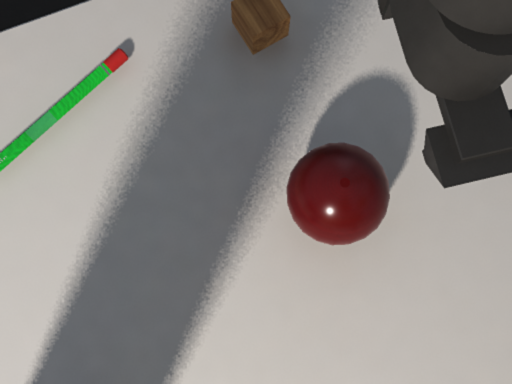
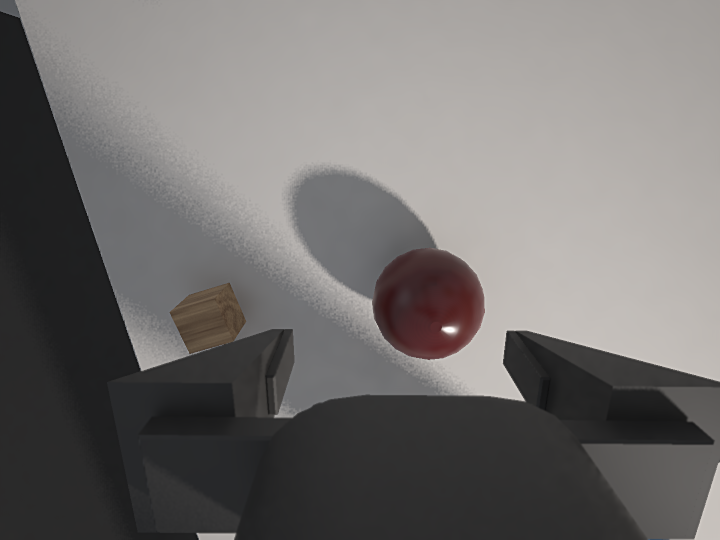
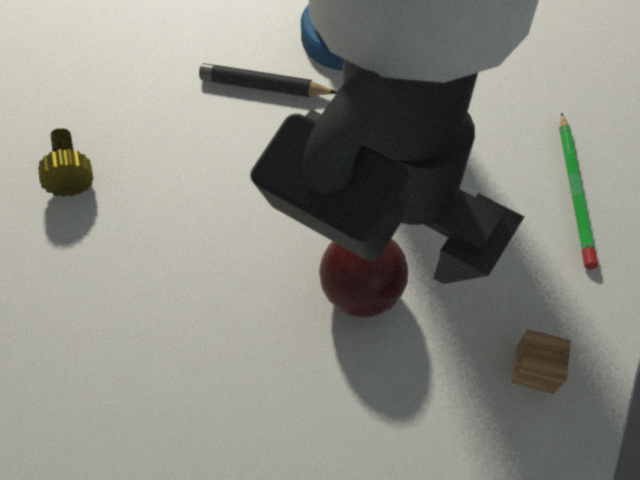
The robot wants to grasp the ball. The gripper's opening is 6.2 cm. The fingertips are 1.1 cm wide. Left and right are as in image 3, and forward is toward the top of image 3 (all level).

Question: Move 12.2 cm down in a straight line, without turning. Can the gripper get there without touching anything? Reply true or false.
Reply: false
